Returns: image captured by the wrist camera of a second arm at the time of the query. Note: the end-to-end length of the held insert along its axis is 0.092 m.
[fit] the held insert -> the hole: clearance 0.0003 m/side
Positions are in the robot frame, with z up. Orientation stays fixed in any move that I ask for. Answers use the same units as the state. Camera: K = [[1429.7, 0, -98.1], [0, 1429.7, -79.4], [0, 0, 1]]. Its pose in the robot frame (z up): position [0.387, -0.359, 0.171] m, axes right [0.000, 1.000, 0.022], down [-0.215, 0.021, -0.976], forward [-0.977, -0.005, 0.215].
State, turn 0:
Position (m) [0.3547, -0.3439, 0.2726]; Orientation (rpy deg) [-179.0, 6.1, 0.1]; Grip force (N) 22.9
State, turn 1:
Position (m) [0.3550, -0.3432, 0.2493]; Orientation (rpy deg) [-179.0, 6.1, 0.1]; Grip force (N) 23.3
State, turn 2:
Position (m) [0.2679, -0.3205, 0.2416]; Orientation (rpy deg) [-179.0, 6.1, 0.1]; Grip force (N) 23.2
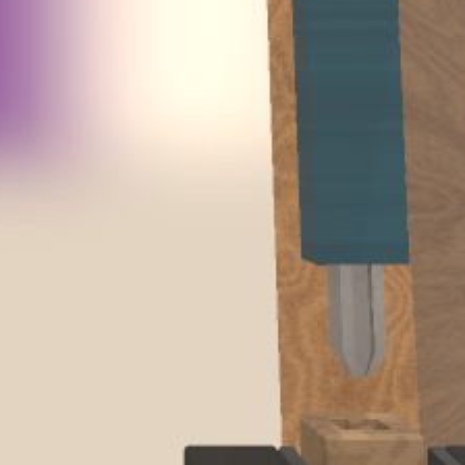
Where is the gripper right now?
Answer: [0.2679, -0.3205, 0.2416]
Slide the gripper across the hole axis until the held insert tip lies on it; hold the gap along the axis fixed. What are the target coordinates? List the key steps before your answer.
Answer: Now at [0.2679, -0.3205, 0.2416]
Move by [0.0000, -0.0001, 0.0000]
x: 0.2679 + 0.0000 = 0.2679
y: -0.3205 - 0.0001 = -0.3206
z: 0.2416 + 0.0000 = 0.2416
Final answer: [0.2679, -0.3206, 0.2416]
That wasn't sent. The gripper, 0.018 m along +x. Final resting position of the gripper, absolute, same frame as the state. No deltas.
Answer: [0.2859, -0.3205, 0.2416]
